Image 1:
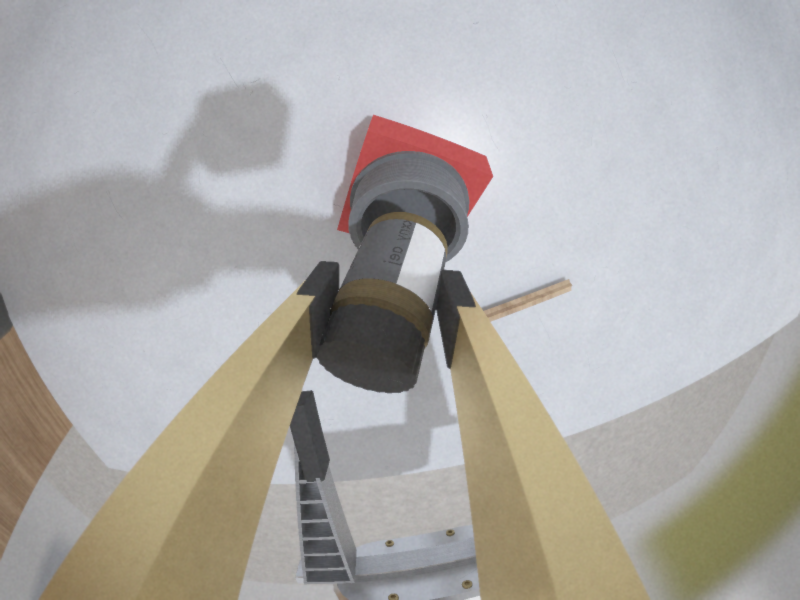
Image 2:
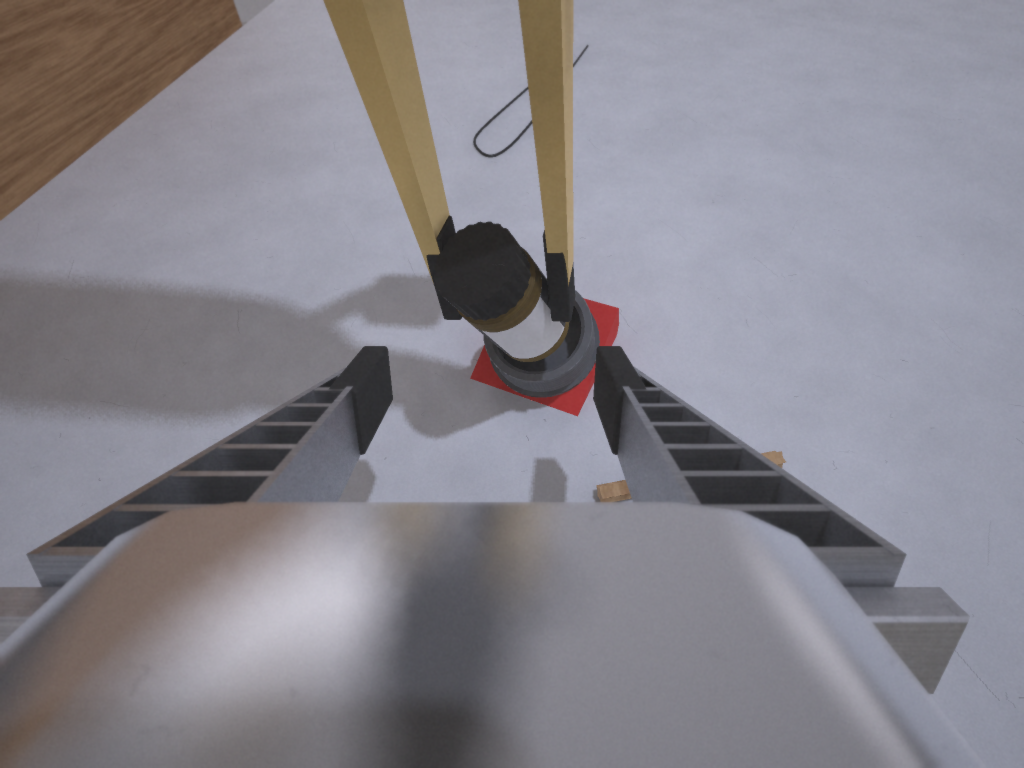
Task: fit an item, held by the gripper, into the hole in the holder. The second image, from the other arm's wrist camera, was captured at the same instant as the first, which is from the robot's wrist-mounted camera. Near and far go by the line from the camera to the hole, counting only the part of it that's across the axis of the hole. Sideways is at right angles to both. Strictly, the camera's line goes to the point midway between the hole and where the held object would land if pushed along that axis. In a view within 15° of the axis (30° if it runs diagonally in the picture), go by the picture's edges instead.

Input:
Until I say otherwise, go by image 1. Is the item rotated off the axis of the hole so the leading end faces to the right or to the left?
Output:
right
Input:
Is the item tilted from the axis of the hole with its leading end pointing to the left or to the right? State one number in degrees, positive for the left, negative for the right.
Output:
-11
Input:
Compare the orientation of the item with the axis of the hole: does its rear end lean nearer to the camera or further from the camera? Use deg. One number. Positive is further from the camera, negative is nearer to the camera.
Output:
-1
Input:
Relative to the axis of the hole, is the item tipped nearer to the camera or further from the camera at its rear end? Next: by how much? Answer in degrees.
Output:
nearer, 1°
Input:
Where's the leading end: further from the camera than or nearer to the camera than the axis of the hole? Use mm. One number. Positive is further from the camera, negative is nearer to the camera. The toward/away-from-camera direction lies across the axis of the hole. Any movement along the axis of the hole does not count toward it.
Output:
2
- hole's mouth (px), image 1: (408, 231)
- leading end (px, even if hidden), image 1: (407, 242)
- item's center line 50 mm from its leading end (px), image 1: (369, 355)
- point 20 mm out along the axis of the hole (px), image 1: (406, 269)
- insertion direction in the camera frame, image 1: [0.05, -0.78, 0.62]
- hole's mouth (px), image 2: (536, 328)
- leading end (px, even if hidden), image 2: (534, 327)
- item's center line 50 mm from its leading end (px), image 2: (480, 270)
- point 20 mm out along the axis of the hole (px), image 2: (528, 309)
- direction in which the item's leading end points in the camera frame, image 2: [0.39, 0.28, 0.88]
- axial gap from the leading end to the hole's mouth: 4 mm
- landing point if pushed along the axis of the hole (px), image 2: (536, 331)
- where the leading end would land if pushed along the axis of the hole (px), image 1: (407, 234)
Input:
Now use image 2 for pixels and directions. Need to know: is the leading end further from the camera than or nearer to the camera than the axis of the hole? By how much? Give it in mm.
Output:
nearer, 1 mm
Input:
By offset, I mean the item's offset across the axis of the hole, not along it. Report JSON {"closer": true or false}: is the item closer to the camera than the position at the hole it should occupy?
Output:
{"closer": true}
